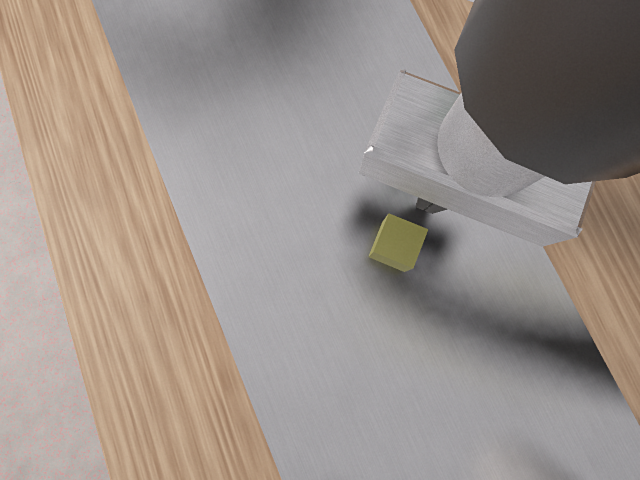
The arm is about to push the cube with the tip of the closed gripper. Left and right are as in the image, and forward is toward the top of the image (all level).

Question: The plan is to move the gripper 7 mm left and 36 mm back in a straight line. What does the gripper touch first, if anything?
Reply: The cube
